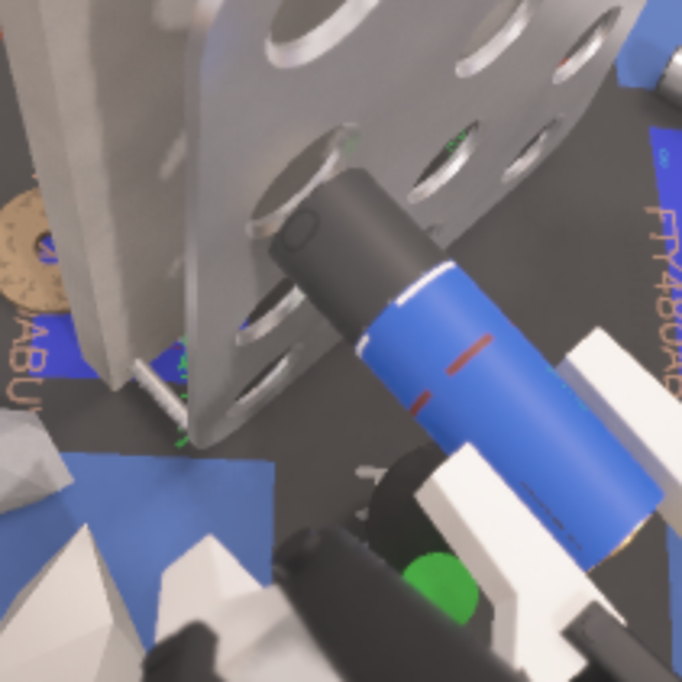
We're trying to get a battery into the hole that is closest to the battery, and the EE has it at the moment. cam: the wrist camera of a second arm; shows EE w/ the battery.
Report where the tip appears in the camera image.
[316, 212]

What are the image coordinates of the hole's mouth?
[305, 181]

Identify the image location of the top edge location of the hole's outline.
[352, 133]

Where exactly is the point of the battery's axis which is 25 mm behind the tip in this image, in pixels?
[421, 325]

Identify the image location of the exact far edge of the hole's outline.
[318, 195]

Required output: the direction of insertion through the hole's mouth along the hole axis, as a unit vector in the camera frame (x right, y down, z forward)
[-0.67, -0.70, 0.24]

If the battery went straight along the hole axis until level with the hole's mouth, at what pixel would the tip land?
[296, 193]

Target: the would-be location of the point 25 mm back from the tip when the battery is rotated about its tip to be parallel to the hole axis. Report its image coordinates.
[426, 320]

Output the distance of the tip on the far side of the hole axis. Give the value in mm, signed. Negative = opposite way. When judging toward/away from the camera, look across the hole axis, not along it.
0.9

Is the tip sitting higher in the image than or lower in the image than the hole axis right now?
lower

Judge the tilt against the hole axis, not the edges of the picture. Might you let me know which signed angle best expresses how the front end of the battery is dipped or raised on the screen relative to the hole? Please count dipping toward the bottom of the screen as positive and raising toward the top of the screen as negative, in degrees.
-2.3°

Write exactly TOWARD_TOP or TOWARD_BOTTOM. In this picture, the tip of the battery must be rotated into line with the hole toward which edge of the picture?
TOWARD_BOTTOM
